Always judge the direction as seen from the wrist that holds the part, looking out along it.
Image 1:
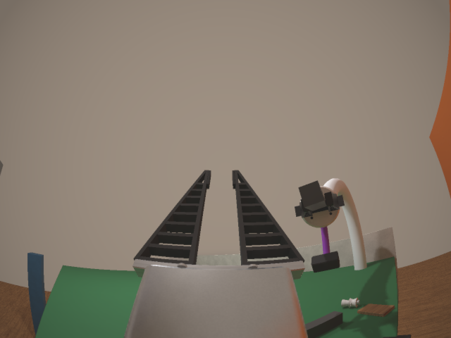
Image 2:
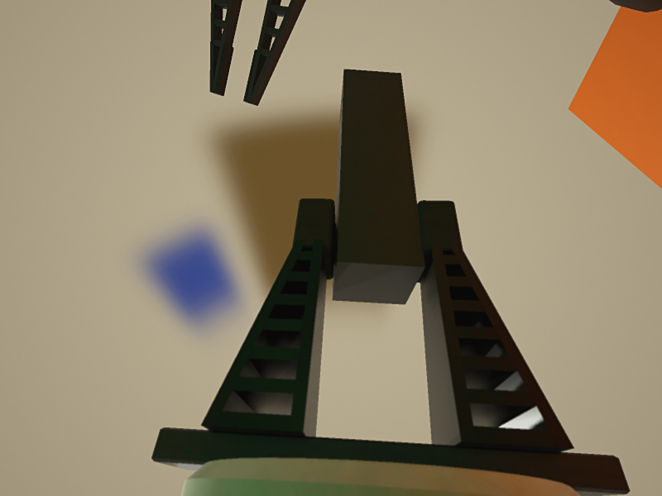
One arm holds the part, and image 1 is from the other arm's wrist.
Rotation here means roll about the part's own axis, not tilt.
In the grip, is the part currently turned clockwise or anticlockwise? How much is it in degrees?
Clockwise, 6°

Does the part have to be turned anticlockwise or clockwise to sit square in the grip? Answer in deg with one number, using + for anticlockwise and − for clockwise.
6
